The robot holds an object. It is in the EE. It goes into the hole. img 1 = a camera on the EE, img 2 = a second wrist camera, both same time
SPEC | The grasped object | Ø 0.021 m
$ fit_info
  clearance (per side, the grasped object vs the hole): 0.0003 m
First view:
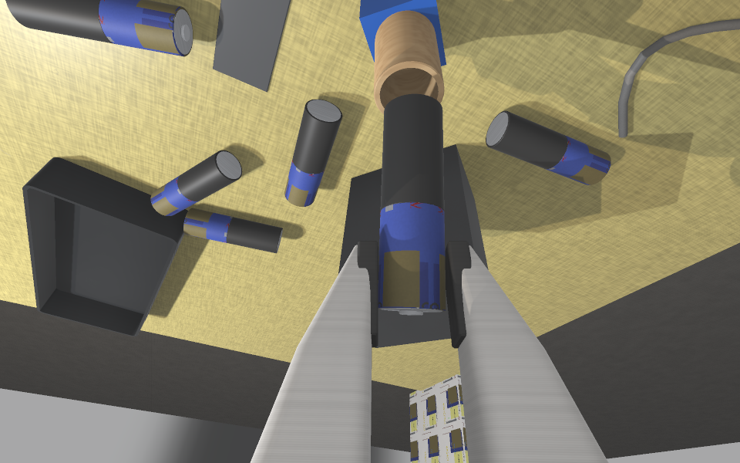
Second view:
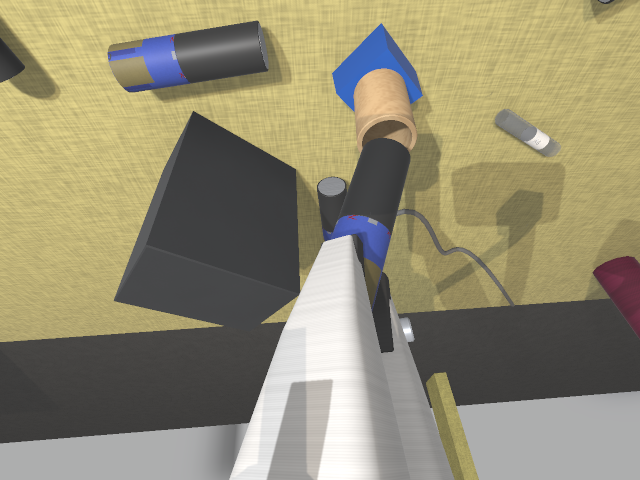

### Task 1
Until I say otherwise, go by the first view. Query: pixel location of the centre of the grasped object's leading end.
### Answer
[413, 111]

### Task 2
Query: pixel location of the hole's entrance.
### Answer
[408, 94]

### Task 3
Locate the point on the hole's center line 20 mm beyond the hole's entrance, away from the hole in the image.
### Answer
[411, 131]

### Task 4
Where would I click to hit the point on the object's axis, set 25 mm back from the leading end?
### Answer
[412, 175]

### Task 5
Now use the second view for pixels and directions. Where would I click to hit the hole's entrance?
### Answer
[386, 141]

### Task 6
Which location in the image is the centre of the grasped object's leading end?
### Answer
[385, 156]

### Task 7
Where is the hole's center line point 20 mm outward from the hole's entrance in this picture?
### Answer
[391, 174]

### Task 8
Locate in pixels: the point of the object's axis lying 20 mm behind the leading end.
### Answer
[374, 192]

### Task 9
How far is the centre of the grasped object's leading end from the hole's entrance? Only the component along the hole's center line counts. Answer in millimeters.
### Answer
7.3 mm

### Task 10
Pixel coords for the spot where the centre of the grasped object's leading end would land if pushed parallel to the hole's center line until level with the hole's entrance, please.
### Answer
[384, 145]

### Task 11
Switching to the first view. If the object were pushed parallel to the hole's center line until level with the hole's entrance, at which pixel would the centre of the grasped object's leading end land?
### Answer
[412, 98]

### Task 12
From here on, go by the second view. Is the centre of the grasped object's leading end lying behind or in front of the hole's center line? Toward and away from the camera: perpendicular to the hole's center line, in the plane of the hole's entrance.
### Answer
Behind

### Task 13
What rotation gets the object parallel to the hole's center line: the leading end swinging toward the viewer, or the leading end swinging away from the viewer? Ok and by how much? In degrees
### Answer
2° away

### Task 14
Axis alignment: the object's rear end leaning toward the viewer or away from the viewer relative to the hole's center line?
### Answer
Away

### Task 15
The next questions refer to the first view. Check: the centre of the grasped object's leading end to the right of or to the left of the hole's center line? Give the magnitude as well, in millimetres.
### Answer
1.1 mm right

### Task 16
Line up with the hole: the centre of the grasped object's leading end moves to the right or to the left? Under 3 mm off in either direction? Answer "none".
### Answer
none
